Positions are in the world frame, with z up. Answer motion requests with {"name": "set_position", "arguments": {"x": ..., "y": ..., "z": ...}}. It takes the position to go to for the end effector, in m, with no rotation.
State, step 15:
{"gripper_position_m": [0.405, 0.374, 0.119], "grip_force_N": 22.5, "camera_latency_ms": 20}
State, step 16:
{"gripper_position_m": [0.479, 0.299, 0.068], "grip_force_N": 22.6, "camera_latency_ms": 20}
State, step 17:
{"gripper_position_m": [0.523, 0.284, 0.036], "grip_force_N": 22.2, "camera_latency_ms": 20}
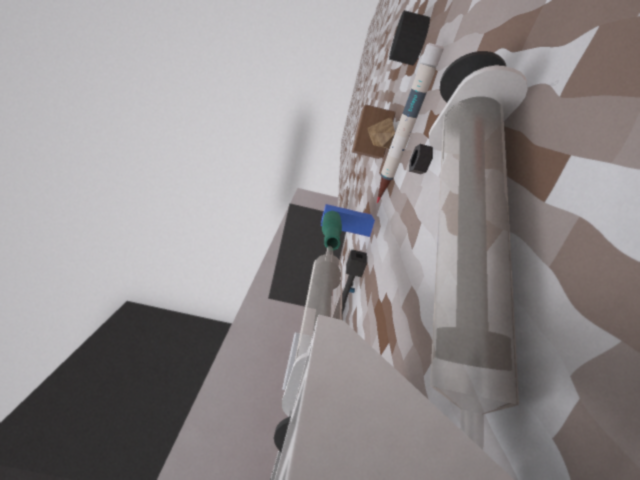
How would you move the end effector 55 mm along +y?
{"name": "set_position", "arguments": {"x": 0.523, "y": 0.339, "z": 0.036}}
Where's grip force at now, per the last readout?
22.2 N
